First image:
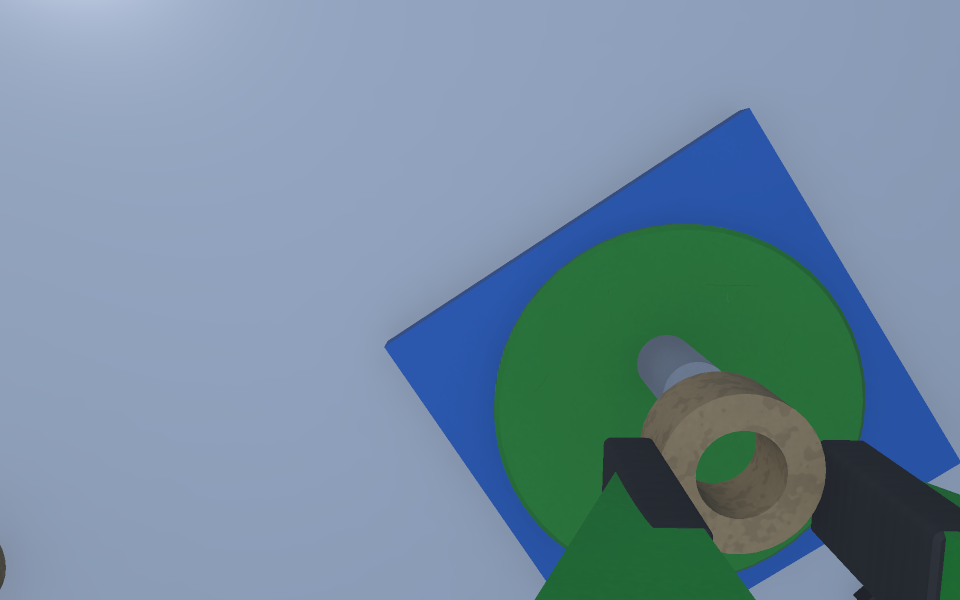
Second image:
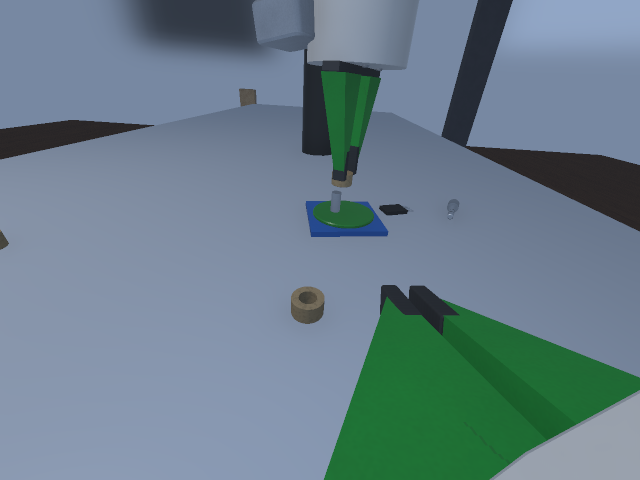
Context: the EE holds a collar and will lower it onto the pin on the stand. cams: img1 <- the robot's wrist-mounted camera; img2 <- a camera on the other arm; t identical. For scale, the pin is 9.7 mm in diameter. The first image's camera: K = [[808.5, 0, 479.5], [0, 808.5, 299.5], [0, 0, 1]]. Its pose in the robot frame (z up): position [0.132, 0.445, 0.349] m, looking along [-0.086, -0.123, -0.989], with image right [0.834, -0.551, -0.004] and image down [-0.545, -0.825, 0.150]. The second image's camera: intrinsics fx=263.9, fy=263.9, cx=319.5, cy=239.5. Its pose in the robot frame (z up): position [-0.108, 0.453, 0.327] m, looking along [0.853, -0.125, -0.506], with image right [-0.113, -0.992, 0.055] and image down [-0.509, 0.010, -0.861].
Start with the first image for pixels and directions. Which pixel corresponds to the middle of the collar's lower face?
(714, 443)
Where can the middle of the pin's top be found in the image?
(696, 394)
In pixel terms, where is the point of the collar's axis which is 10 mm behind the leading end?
(737, 470)
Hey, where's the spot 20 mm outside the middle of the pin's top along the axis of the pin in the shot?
(740, 438)
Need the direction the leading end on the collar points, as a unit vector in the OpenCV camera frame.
[0.00, -0.15, 0.99]
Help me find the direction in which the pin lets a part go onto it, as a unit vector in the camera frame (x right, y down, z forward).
[0.00, -0.15, 0.99]
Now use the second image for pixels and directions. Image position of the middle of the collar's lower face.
(341, 184)
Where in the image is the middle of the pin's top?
(336, 192)
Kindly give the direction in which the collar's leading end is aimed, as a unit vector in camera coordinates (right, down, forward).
[-0.05, 0.86, 0.51]
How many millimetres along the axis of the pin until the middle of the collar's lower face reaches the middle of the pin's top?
9.3 mm
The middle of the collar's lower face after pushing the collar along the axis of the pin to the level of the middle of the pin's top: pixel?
(340, 193)
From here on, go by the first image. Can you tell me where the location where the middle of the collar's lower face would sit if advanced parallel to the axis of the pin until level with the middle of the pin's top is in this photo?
(696, 423)
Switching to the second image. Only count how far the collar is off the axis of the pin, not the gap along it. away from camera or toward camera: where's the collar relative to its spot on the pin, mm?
toward camera, 1.4 mm
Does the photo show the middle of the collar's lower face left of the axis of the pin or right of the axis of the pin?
right
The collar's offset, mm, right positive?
4.0 mm
